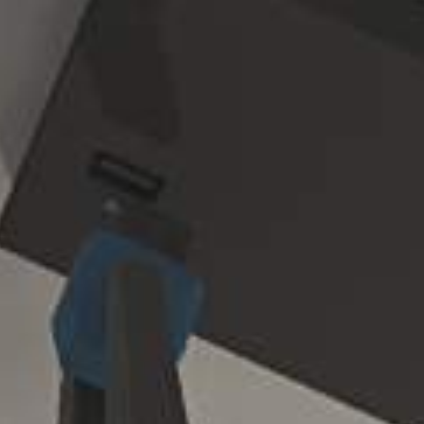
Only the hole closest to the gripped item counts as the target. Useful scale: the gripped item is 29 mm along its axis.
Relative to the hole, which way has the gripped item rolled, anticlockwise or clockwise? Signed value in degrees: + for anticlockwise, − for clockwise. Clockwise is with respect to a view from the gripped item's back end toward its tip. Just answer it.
-1

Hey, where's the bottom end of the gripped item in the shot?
(156, 224)

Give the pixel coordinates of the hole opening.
(126, 177)

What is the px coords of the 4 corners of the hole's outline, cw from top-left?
(98, 148), (167, 179), (153, 205), (85, 174)

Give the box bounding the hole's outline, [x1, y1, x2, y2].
[85, 148, 167, 205]

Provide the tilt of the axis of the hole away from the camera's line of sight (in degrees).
37

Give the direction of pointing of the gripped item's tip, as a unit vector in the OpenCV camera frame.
[0.29, -0.62, 0.73]

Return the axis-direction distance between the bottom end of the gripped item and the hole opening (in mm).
6.5

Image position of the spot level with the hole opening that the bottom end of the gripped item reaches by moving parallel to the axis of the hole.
(166, 196)
